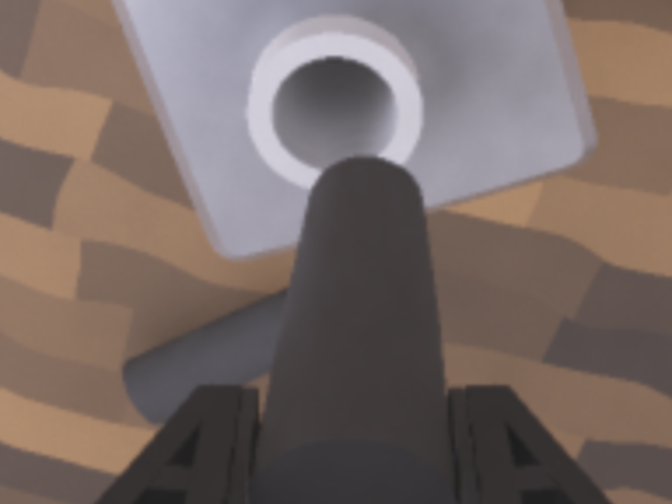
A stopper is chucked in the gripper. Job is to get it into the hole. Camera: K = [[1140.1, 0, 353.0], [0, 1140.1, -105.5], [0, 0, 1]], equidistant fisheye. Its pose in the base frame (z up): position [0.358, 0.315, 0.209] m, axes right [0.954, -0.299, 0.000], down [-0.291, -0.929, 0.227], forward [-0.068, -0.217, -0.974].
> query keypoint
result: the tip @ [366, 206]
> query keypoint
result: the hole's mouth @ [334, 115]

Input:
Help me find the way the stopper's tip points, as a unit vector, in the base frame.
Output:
[0.03, -0.01, -1.00]
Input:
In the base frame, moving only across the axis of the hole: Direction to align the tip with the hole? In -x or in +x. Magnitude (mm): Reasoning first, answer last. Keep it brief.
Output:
Move right ≈ -3.2 mm, along [0.95, -0.31, 0.00]
Move away from the camera ≈ -4.1 mm, along [-0.31, -0.95, 0.00]
x: -3.2 × 0.95 + -4.1 × -0.31 = -1.8 mm
So: 1.8 mm -x
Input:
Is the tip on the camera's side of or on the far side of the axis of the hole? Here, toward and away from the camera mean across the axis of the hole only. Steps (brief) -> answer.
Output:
Tip at [366, 206], hole at [334, 115]
Gap along the axis ≈ 12.4 mm
Pushed straight in, it lands at [364, 150]
Its miss has a component of 35.0 px away from the camera
Scale that way ≈ 8.58 px/mm
Offset = 35.0 / 8.58 = 4.1 mm
So: Far side
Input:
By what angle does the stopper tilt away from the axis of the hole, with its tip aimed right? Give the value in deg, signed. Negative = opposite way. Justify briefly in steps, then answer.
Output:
Tip at [366, 206]
30 mm back along its center line: [357, 401]
If it were straight, that would be at [370, 401]
The difference has a component of 13.0 px left
At about 13.84 px/mm, that's 13.0 / 13.84 = 0.9 mm
Its rear end leans asin(0.9 / 30) = 2° that way, so its tip points right
So: 2
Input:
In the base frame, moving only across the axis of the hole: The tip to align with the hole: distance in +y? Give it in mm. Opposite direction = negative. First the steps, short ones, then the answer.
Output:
Move right ≈ -3.2 mm, along [0.95, -0.31, 0.00]
Move away from the camera ≈ -4.1 mm, along [-0.31, -0.95, 0.00]
y: -3.2 × -0.31 + -4.1 × -0.95 = 4.9 mm
So: 4.9
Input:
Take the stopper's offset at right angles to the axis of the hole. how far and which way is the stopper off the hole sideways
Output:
3.2 mm right
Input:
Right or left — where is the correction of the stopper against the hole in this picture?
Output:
Left
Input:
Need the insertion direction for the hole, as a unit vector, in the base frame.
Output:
[0.00, 0.00, -1.00]
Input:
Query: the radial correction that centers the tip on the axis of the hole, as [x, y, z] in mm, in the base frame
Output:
[-1.8, 4.9, 0.0]
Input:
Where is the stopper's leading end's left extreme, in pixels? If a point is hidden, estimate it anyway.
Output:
[308, 205]
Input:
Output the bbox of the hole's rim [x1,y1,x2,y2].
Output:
[271, 56, 398, 171]
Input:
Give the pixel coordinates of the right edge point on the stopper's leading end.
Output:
[424, 207]
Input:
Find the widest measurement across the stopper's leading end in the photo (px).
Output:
116
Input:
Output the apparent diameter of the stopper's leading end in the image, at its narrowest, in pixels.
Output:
100
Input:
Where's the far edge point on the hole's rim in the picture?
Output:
[334, 171]
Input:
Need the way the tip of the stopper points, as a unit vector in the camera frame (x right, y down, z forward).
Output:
[0.03, -0.23, 0.97]
